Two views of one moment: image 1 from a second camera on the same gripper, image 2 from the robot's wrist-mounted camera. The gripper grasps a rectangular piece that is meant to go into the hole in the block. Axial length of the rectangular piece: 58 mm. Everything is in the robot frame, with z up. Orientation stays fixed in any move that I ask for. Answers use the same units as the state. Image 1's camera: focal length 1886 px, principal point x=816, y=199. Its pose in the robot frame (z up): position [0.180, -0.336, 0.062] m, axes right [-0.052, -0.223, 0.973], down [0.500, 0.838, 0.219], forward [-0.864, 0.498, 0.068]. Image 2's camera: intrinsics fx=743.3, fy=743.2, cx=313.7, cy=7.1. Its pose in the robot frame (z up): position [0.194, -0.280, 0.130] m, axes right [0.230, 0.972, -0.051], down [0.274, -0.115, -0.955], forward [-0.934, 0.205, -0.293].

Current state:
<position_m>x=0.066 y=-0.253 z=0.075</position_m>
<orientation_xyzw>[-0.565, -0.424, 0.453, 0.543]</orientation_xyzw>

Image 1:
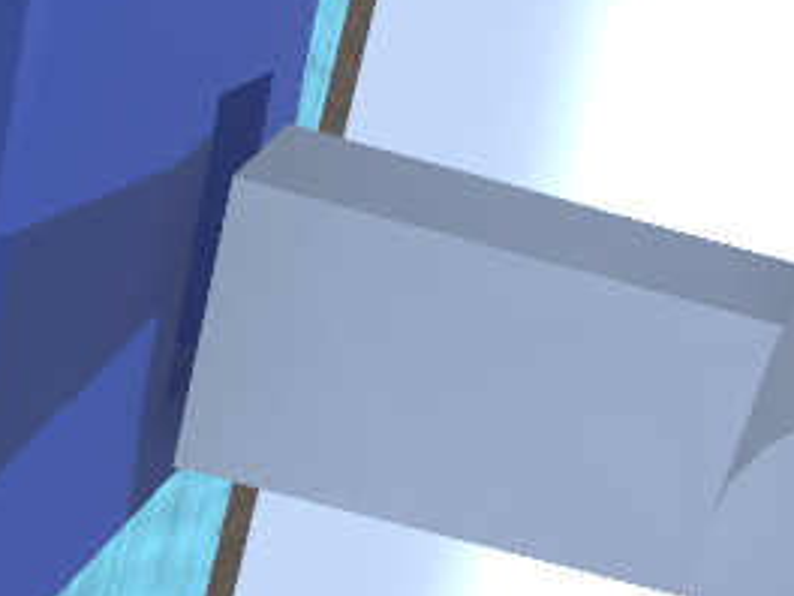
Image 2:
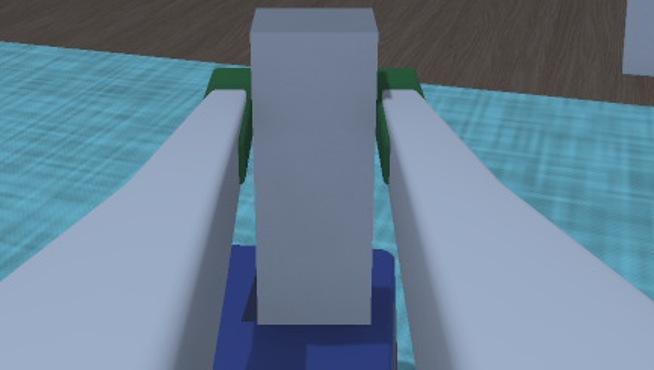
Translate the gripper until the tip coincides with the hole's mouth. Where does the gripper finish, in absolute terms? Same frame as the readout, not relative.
x=0.062 y=-0.255 z=0.073
